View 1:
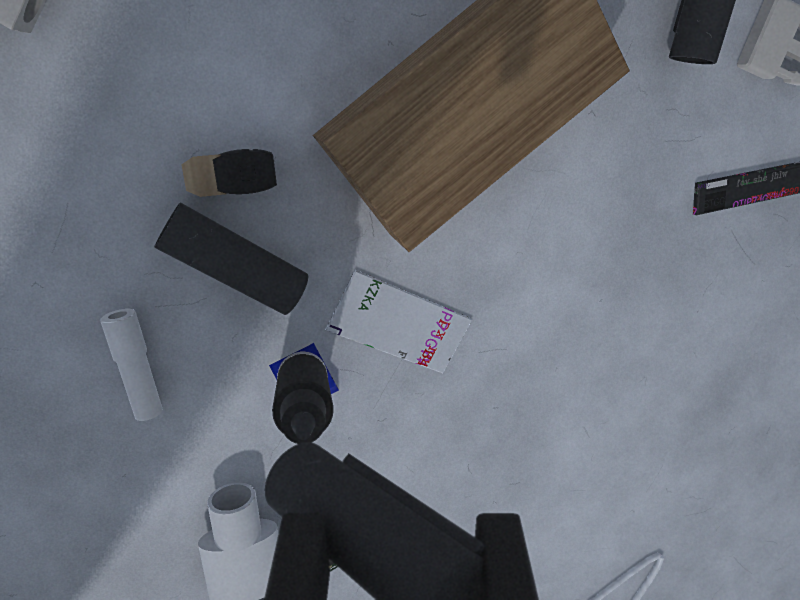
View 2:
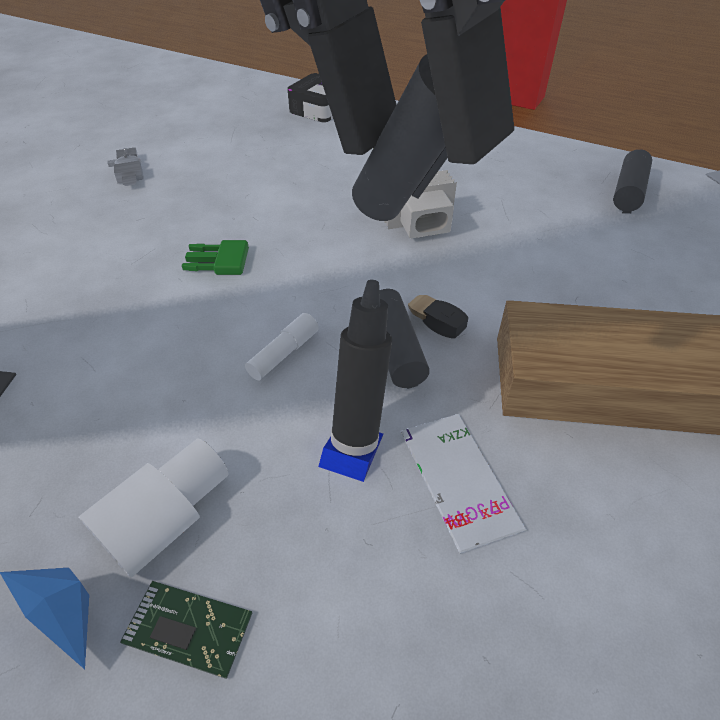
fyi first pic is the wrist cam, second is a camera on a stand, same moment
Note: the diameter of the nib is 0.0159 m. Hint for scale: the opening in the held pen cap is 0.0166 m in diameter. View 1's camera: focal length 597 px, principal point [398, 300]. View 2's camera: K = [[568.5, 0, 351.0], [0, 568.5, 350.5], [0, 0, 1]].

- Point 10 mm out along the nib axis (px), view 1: [303, 443]
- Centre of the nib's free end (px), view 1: [303, 432]
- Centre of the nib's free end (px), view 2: [373, 282]
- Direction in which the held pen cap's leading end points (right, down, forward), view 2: [-0.33, 0.38, 0.87]
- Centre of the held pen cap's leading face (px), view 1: [296, 476]
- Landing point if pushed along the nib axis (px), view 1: [296, 436]
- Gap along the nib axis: 32.2 mm
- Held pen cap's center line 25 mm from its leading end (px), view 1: [359, 525]

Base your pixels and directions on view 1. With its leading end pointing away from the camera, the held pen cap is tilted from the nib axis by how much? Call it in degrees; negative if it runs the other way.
-12

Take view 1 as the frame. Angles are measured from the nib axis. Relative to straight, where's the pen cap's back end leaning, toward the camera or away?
It's leaning away from the camera.

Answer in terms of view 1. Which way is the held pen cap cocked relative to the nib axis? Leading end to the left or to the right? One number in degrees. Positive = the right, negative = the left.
-35
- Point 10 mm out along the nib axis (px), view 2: [375, 258]

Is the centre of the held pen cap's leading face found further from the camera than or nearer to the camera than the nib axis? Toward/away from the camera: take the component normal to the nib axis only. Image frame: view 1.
Further

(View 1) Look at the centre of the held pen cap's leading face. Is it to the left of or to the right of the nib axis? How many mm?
Left, 2.0 mm

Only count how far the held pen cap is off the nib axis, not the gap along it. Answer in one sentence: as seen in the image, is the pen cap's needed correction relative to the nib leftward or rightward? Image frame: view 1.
Its needed correction is rightward.
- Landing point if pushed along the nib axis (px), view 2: [367, 280]
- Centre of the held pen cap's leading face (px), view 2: [376, 198]
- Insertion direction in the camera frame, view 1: [-0.16, -0.10, 0.98]
